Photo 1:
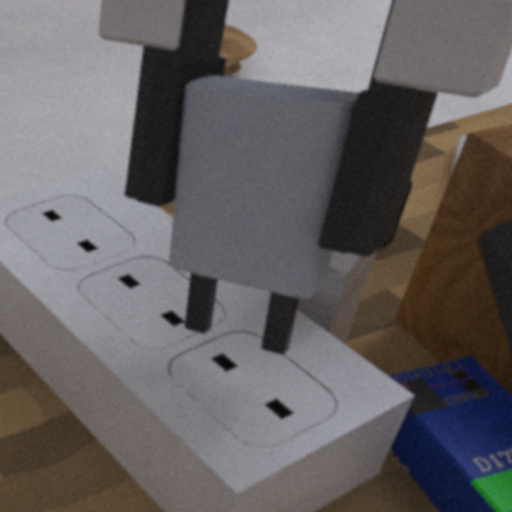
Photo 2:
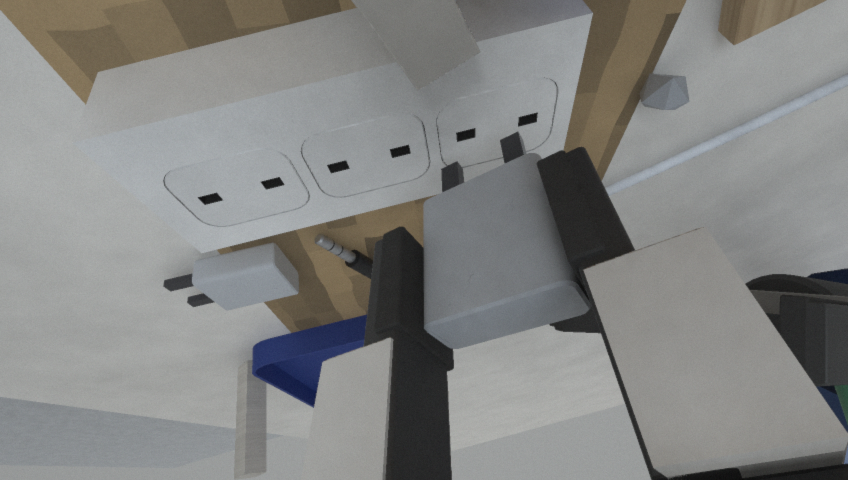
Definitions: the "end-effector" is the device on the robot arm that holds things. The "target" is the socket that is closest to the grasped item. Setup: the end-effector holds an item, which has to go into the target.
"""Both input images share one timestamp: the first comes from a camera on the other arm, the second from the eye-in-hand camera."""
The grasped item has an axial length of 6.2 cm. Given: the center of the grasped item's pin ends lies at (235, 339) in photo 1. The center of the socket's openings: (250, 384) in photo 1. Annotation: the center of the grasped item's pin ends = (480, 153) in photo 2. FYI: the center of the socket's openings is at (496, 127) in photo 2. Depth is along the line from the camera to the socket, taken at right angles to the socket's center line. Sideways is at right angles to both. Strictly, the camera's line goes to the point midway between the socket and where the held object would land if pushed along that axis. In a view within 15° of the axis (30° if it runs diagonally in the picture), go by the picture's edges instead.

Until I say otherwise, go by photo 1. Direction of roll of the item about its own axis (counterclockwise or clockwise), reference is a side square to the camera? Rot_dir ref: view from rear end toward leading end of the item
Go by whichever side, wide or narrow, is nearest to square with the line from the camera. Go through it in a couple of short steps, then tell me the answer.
Across its leading end, its midline runs from (187, 326) to (286, 353)
Square to the camera, that would run from (182, 333) to (289, 346)
So it's rolled about 18° clockwise
Final answer: clockwise
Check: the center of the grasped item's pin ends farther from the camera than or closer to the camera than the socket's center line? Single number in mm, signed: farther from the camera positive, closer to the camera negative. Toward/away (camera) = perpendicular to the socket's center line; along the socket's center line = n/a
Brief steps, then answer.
Photo 1: leading end at (235, 339), socket at (250, 384)
Photo 2: leading end at (480, 153), socket at (496, 127)
Let g be the gap along the axis, d the offset away from photo 1's camera, and s the offset to the right in photo 1
s ≈ -6.7 mm
In photo 1 it looks 10.9 mm out along the axis: 0.75 g + 0.66 d + 0.01 s = 10.9
In photo 2 it looks 5.5 mm out along the axis: 0.73 g - 0.63 d - 0.26 s = 5.5
Solving: g = 9.8 mm, d = 5.4 mm
Final answer: 5.4
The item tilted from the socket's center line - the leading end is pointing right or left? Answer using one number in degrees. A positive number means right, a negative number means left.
3
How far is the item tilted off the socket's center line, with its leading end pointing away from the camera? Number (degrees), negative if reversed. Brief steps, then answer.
If it were straight, the item would be seen about 51° from end-on
It's seen about 65° from end-on
Its rear end leans 65 - 51 = 14° farther from the camera, so its leading end points closer to the camera
Final answer: -14
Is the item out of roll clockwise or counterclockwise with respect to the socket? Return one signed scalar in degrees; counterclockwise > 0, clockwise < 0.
25
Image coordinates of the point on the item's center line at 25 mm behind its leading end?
(249, 249)
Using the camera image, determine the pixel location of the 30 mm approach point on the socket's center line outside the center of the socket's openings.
(272, 294)
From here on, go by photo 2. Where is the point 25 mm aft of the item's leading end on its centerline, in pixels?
(488, 208)
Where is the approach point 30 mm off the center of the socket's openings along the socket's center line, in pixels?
(526, 193)
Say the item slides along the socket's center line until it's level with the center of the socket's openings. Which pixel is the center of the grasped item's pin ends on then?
(472, 133)
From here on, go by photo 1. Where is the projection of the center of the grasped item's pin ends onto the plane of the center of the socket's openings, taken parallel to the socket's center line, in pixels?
(229, 367)
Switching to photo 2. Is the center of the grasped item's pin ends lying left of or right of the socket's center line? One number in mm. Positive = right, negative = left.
-8.4
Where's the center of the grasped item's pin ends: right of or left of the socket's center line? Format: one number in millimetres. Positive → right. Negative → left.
-8.4
